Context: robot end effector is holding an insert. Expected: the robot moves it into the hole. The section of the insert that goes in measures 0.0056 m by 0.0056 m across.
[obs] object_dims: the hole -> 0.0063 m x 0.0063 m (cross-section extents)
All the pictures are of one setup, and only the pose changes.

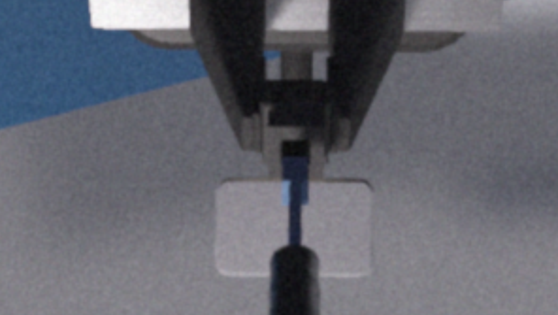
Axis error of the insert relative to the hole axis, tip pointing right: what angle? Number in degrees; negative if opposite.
0
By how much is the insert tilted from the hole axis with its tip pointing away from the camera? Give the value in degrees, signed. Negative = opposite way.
0
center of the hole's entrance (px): (295, 153)
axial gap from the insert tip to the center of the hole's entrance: 7.3 mm

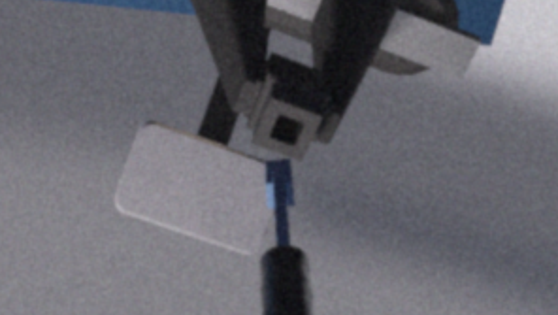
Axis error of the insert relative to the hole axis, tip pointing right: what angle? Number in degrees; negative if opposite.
-3
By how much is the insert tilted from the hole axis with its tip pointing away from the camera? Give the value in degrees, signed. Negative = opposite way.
2
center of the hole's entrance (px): (286, 130)
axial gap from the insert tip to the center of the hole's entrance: 19.1 mm

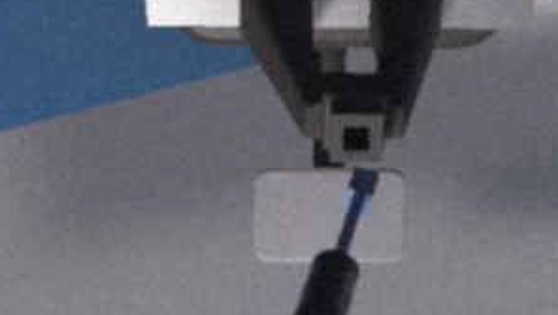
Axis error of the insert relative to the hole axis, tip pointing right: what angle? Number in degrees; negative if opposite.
11
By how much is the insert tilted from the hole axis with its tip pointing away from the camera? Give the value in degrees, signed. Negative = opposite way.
4
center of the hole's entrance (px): (356, 138)
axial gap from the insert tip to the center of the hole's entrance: 27.5 mm
